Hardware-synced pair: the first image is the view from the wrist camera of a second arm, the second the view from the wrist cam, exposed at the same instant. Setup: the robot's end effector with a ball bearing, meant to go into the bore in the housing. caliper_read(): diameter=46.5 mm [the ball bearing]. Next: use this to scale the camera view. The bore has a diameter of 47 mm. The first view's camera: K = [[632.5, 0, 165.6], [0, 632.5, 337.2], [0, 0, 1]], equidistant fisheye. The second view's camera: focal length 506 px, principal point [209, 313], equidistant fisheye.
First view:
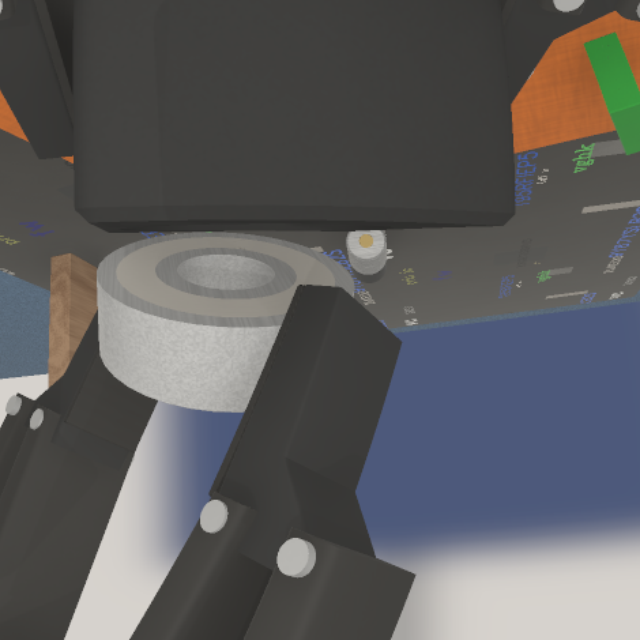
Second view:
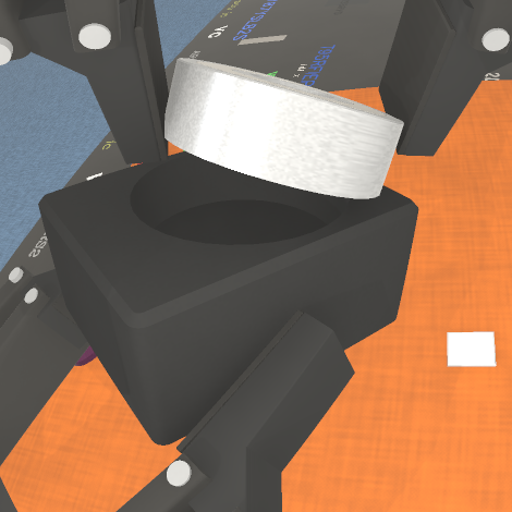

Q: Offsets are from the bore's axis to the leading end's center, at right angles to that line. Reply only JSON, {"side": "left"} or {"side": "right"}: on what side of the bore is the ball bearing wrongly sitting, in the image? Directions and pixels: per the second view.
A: {"side": "right"}
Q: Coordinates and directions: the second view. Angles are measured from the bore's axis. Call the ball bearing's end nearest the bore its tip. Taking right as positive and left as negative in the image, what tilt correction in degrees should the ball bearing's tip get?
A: 16°
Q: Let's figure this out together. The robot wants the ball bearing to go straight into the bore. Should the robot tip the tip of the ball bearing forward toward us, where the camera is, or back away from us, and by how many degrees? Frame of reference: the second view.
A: Back away from us, 11 degrees.
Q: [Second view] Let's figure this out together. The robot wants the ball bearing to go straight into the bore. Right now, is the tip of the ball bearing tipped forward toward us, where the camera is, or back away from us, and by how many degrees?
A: Forward toward us, 11 degrees.
